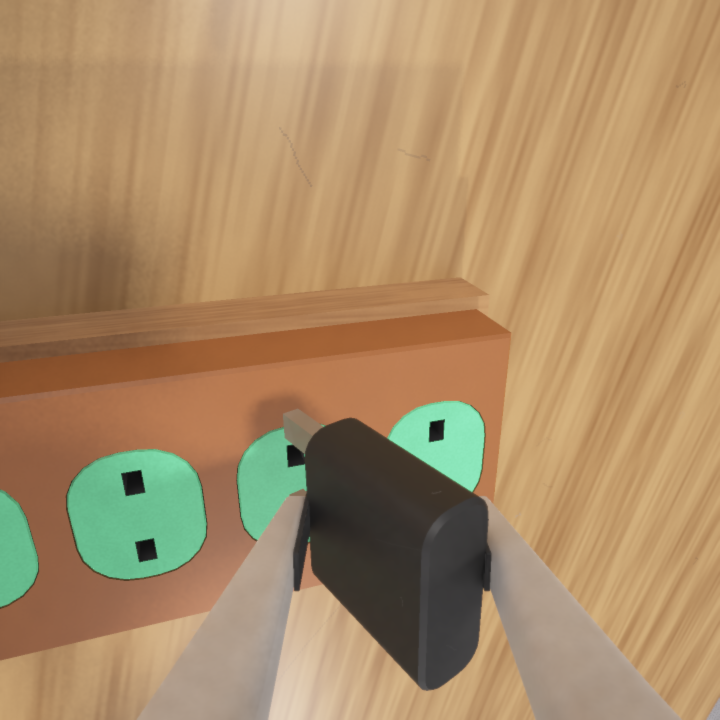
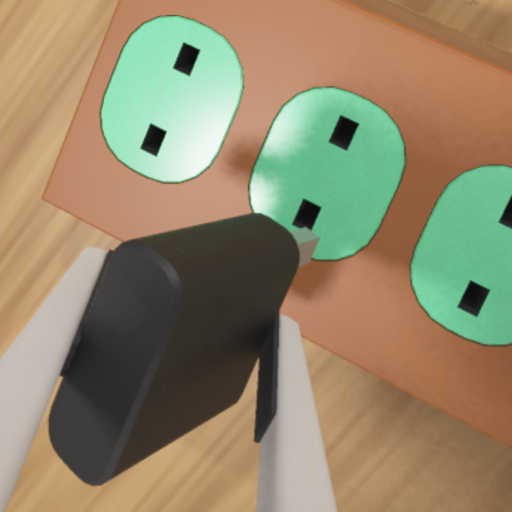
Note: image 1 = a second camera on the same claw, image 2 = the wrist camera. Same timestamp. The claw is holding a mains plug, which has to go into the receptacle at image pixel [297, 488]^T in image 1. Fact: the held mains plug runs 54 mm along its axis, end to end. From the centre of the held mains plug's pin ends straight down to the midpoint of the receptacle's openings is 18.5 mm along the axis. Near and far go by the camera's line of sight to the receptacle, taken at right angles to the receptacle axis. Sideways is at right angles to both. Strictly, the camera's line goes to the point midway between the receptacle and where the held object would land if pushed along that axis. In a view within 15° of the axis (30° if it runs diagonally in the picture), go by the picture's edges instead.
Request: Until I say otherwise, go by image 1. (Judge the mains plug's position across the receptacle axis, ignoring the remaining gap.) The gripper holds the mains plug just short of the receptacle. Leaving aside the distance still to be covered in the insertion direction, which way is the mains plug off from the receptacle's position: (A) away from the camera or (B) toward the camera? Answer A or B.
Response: B
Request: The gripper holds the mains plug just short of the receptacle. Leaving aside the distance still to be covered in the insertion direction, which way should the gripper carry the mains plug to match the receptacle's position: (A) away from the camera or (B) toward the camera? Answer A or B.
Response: A
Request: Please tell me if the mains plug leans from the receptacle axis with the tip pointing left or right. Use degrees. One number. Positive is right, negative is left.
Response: -20
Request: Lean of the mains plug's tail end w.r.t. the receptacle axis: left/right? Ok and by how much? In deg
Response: 20° right
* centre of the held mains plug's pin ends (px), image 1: x=293, y=463
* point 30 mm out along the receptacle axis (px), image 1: x=322, y=562
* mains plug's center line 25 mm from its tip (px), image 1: x=355, y=515
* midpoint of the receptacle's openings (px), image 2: x=325, y=174
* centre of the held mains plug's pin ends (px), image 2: x=288, y=289
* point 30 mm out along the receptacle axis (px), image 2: x=301, y=207
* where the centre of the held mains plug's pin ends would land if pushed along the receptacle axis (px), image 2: x=304, y=261
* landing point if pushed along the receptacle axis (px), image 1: x=279, y=424
